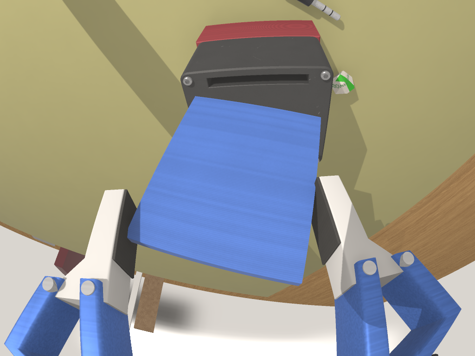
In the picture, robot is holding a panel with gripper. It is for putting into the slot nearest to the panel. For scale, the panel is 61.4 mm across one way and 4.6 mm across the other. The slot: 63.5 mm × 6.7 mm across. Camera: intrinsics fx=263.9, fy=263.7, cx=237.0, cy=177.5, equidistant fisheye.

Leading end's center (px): (256, 108)
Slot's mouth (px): (257, 80)
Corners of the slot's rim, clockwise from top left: (206, 78), (308, 74), (308, 83), (208, 87)
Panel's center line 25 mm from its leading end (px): (244, 147)
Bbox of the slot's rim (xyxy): [206, 74, 308, 87]
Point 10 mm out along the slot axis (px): (257, 88)
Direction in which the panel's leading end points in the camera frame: [0.25, -0.81, 0.53]
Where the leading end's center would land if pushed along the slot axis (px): (258, 68)
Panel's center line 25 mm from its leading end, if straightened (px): (254, 144)

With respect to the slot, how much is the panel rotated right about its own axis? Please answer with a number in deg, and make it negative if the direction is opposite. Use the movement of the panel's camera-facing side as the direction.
7

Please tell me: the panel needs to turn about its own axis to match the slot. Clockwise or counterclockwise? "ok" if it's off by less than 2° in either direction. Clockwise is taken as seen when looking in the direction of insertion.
Counterclockwise

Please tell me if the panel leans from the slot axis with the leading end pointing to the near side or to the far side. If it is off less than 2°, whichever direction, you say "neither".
Near side

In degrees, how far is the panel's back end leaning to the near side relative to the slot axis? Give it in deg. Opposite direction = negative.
-6

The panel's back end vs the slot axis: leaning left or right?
Left

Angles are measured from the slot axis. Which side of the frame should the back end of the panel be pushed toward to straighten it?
Right

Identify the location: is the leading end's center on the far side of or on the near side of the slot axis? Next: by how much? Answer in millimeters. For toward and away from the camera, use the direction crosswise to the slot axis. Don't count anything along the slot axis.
8.3 mm to the near side
